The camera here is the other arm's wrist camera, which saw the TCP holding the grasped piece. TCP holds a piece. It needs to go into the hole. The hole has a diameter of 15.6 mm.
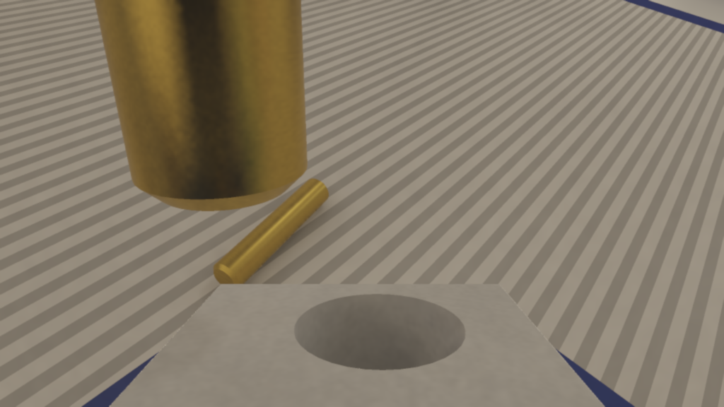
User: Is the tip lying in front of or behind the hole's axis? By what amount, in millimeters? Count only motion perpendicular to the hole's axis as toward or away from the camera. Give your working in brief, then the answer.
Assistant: Tip at [226, 185], hole at [379, 325]
Gap along the axis ≈ 13.0 mm
Pushed straight in, it lands at [233, 324]
Its miss has a component of 9.4 px away from the viewer
Scale that way ≈ 4.65 px/mm
Offset = 9.4 / 4.65 = 2.0 mm
So: behind, 2.0 mm
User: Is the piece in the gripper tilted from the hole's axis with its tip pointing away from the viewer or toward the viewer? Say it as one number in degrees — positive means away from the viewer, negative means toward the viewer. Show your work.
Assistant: If it were straight, the piece would be seen about 83° from end-on
It's seen about 70° from end-on
Its back end leans 83 - 70 = 13° toward the viewer, so its tip points away from the viewer
So: 13
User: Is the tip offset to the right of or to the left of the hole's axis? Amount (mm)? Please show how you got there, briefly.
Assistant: Tip at [226, 185], hole at [379, 325]
Gap along the axis ≈ 13.0 mm
Pushed straight in, it lands at [233, 324]
Its miss has a component of 145.2 px to the left
Scale that way ≈ 10.88 px/mm
Offset = 145.2 / 10.88 = 13.3 mm
So: left, 13.3 mm
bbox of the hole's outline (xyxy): [294, 294, 465, 369]
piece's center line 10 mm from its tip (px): [211, 66]
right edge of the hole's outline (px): [460, 320]
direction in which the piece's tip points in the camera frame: [-0.01, 0.91, 0.40]
